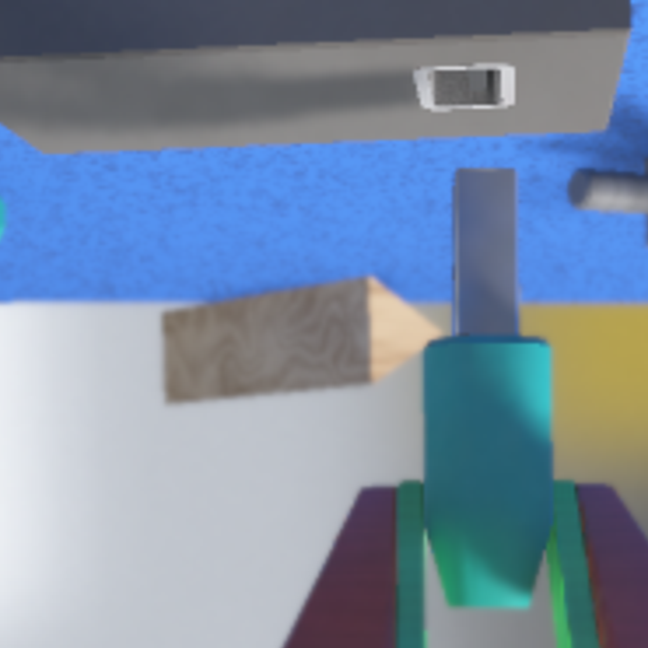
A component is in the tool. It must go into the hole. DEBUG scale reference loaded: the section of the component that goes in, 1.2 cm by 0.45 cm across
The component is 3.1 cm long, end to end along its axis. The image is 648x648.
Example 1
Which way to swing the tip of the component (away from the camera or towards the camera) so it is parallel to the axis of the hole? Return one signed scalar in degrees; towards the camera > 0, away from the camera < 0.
+2
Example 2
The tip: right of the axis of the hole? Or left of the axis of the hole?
Right
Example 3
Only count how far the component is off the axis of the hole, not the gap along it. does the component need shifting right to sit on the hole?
no
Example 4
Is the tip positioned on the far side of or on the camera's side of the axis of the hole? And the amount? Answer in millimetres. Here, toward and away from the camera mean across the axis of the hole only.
2 mm to the camera's side
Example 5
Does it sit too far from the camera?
No.
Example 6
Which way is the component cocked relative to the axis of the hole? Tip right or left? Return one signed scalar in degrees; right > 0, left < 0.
+1
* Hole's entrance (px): [465, 87]
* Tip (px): [483, 184]
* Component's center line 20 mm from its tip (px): [485, 457]
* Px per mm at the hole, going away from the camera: 2.9
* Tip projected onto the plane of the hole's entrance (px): [480, 81]
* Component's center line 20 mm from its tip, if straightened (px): [490, 457]
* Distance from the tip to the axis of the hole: 2 mm
